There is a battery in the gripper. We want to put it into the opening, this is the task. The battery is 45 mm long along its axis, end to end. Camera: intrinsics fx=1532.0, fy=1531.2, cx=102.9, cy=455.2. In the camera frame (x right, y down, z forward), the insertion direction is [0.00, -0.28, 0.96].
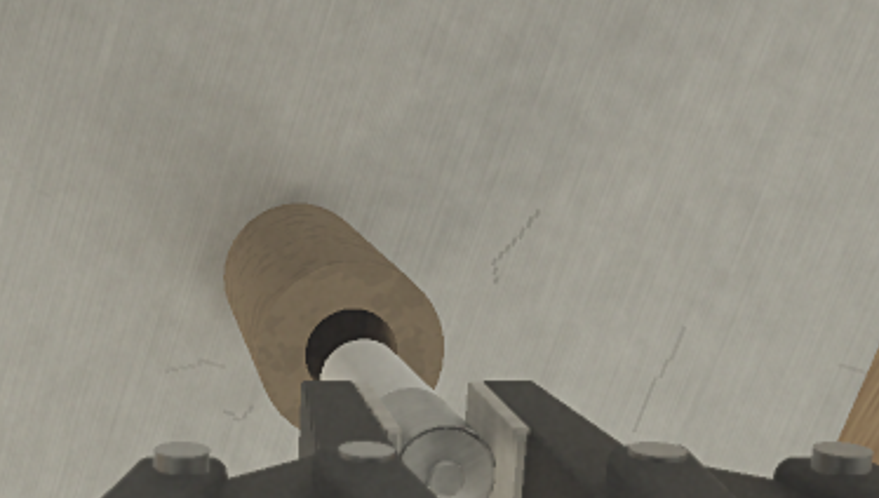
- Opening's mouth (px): [351, 353]
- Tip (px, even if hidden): [361, 379]
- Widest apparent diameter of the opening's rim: 93 px
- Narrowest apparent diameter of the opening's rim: 88 px
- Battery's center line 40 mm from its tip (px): [434, 465]
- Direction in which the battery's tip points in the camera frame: [-0.02, -0.26, 0.96]
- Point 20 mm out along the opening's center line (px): [377, 391]
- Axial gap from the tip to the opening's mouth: 0.82 cm
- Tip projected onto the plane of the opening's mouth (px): [351, 365]

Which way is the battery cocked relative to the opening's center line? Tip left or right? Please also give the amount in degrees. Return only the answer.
Left, 1.3°

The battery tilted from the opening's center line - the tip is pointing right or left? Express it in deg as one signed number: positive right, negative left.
-1.3

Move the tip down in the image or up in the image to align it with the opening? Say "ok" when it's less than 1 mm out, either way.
Up

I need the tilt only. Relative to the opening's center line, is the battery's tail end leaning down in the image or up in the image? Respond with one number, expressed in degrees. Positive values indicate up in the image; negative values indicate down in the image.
1.2

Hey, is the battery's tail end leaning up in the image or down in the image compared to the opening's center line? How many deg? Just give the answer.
Up, 1.2°
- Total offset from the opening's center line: 0.15 cm
